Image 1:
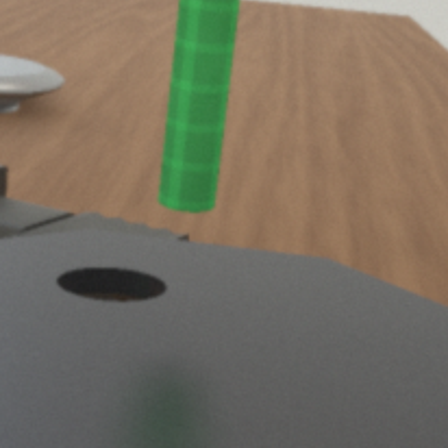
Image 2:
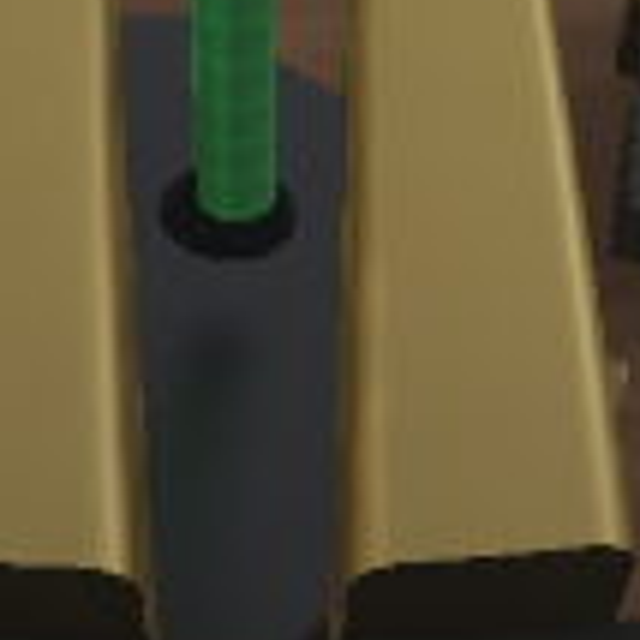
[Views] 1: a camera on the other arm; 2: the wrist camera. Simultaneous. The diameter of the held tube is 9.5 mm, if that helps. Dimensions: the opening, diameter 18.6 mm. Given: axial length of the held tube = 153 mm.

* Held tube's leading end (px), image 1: (186, 202)
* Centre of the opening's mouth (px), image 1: (111, 283)
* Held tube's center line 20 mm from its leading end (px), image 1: (199, 84)
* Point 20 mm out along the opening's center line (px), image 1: (120, 168)
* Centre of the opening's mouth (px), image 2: (227, 211)
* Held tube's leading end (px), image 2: (236, 192)
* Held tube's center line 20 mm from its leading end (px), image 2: (234, 81)
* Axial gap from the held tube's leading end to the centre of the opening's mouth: 16 mm
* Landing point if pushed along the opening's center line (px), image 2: (226, 273)
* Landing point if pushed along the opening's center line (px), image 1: (178, 294)

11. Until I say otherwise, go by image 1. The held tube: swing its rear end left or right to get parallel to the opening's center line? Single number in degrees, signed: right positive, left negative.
-1.1

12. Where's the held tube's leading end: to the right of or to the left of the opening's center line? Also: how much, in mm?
11 mm right

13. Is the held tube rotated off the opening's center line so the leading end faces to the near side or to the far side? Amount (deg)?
5.4° to the far side

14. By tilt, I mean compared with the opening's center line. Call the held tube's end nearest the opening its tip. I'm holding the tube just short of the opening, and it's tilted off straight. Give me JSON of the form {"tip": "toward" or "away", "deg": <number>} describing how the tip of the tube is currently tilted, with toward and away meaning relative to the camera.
{"tip": "away", "deg": 5.4}

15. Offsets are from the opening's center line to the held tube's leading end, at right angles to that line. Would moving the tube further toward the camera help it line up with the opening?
No

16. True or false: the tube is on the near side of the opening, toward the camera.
True

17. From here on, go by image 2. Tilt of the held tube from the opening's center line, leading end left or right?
Right

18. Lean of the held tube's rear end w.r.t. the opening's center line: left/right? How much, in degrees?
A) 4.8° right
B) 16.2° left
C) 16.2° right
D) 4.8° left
D
